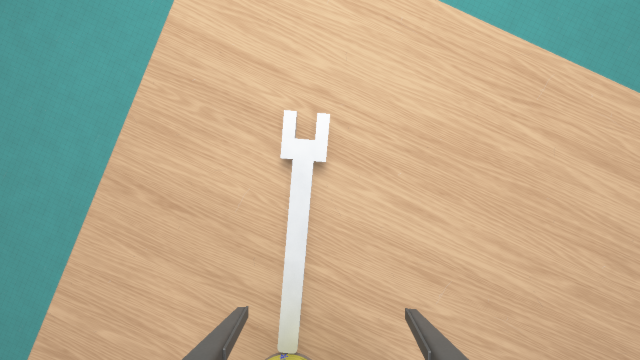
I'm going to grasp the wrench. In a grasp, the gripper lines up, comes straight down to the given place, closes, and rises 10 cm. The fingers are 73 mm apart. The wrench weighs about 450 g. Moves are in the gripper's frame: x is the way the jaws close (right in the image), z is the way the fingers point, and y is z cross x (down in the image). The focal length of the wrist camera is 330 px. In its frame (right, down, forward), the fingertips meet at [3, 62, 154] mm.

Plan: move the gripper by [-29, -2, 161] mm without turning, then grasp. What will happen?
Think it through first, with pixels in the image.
Open fingertips: [258, 231] and [334, 231]
Their height above the table: 8 mm
Way in: clear.
The fingers overlap it by 4 mm from their tips.
Width at the pads: 19 mm
Once gripped, the pads press on it about 5° from head-on.
Weight: about 450 g
Center of mass: [298, 223], 8 mm horizontally from the middle of where it's gripped
The pads can hold that.
Answer: It's held firmly, and lifts cleanly.

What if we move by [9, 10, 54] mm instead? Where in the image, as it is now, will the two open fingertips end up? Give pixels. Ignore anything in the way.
[283, 287] and [399, 288]

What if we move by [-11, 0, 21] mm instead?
[237, 292] and [374, 294]
